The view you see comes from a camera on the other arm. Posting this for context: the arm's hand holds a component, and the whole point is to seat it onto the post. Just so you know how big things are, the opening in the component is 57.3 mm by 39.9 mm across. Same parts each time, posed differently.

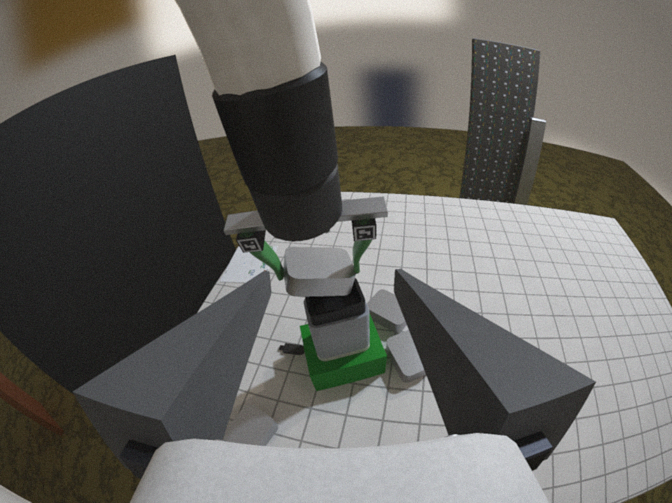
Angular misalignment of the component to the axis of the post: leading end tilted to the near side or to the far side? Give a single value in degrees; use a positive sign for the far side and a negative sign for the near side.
-1
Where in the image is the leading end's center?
(316, 279)

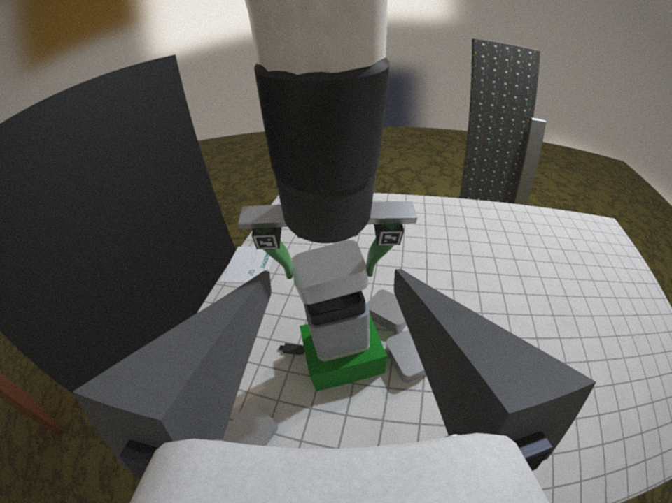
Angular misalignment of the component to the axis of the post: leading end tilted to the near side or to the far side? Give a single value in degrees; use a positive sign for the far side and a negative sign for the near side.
1
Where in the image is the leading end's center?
(332, 279)

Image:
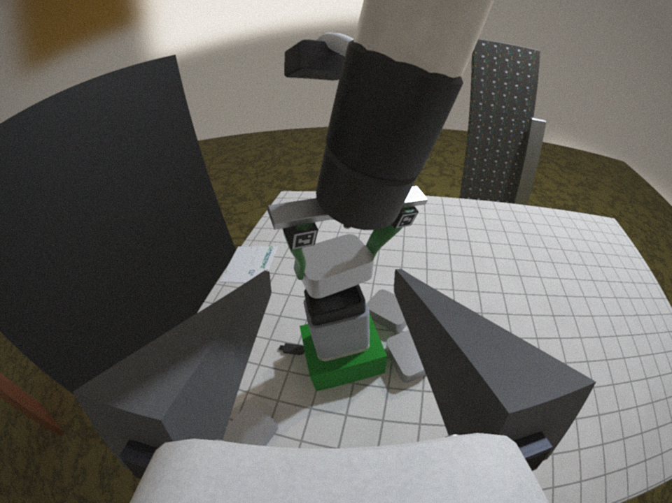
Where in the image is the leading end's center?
(334, 273)

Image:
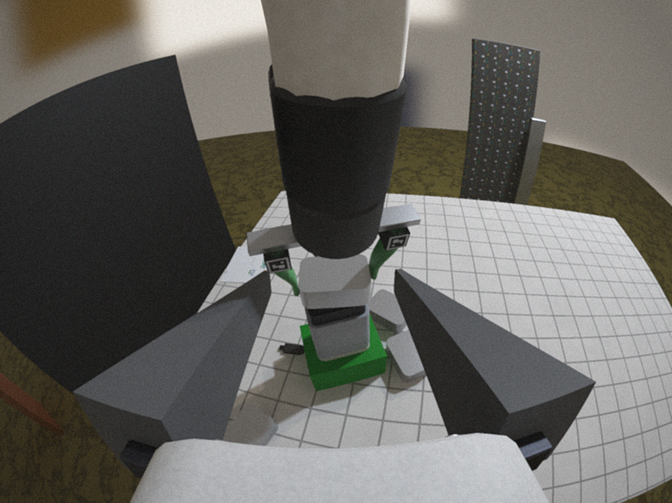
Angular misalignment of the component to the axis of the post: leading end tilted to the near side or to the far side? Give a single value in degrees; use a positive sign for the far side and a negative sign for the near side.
0
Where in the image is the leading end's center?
(335, 289)

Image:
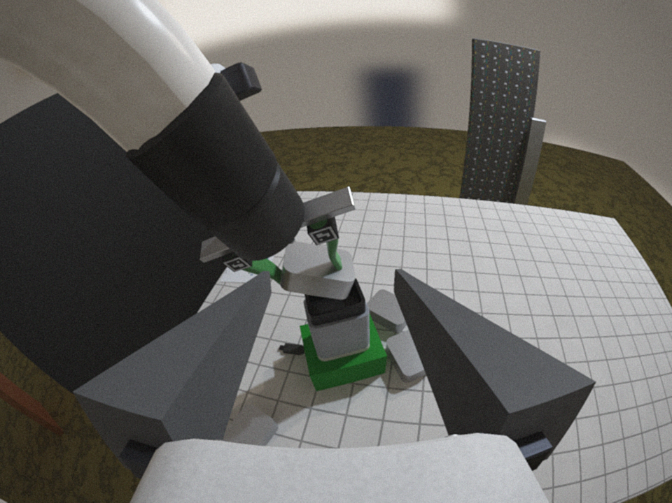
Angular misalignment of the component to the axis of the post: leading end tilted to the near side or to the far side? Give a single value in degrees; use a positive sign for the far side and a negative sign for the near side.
-1
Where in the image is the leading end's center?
(314, 278)

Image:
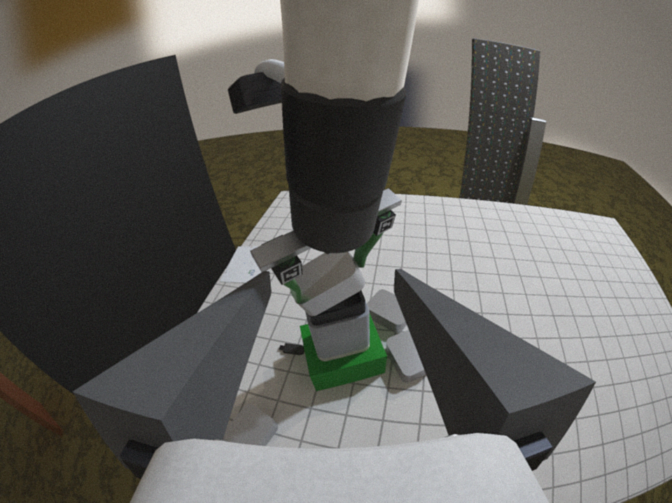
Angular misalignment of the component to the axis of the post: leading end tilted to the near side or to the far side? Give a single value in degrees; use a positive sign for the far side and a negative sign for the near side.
3
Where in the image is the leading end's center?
(331, 286)

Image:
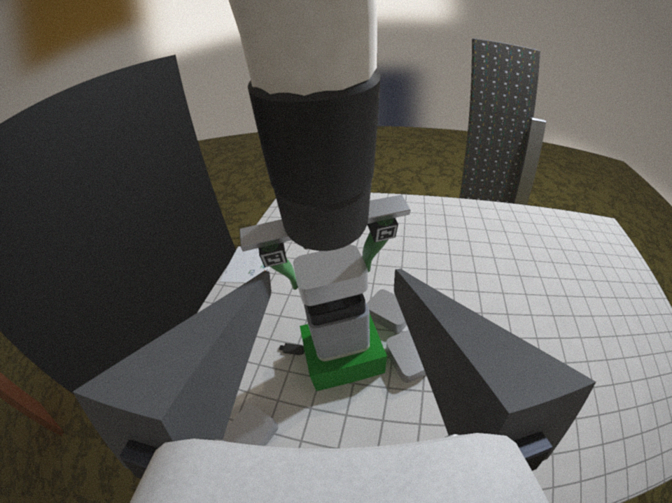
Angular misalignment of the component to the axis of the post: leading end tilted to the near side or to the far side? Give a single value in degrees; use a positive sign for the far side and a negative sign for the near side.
0
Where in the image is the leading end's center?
(331, 282)

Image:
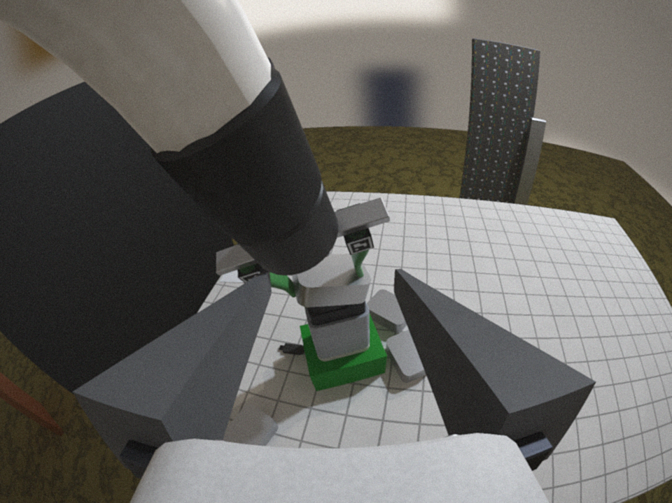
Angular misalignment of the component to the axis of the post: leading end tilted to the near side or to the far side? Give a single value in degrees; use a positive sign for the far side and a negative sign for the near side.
-5
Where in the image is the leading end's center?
(328, 288)
